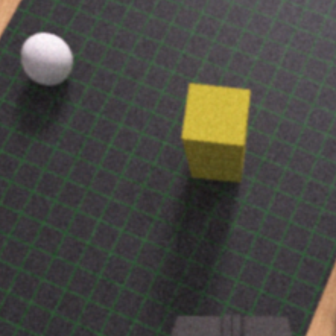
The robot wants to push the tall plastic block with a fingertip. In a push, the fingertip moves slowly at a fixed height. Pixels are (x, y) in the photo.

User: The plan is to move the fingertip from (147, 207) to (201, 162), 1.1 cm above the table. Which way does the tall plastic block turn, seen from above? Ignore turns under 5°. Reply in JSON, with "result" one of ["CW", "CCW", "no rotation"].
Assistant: {"result": "no rotation"}
